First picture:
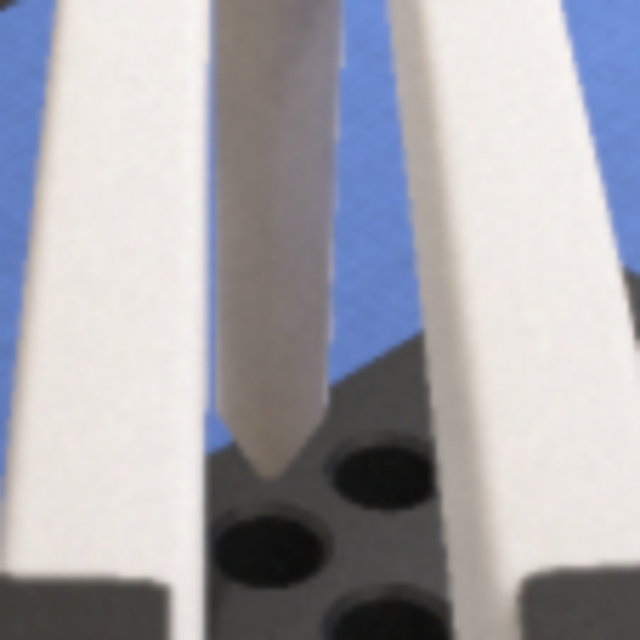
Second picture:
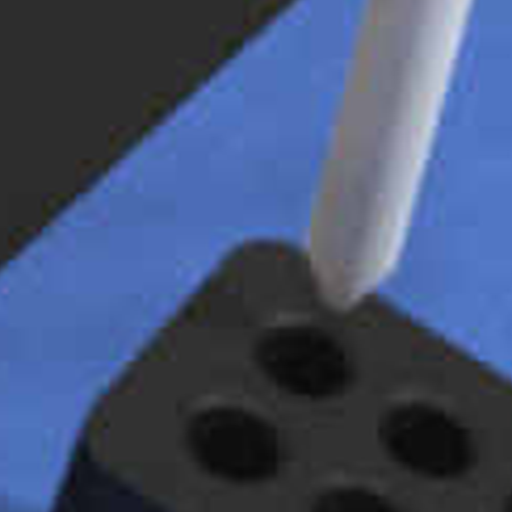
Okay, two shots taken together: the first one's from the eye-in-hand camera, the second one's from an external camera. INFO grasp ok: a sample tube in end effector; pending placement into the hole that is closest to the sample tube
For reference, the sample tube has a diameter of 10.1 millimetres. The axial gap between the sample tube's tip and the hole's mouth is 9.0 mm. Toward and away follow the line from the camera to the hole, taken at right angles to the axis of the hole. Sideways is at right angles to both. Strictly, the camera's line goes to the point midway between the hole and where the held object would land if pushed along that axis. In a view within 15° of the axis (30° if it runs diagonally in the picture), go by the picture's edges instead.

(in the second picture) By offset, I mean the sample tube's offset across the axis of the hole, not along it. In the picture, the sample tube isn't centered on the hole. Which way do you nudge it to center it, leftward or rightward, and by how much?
Leftward, 1 mm
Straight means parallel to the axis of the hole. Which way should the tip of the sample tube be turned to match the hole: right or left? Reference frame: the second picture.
Left
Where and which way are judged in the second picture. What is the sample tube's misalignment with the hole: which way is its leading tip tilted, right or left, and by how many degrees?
Right, 5.3 degrees
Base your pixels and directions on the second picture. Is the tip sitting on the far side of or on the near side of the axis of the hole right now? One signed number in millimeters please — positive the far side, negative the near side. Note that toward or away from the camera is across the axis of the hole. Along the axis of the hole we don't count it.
1
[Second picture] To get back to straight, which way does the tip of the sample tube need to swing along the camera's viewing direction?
Toward the camera
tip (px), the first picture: [269, 468]
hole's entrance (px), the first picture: [268, 544]
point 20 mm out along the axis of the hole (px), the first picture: [270, 385]
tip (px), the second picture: [336, 302]
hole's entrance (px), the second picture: [305, 354]
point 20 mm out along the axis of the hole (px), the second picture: [356, 236]
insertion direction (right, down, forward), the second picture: [-0.20, 0.73, 0.66]
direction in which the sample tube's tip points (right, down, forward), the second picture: [-0.09, 0.72, 0.69]
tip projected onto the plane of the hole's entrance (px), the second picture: [314, 354]
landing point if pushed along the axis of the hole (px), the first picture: [268, 537]
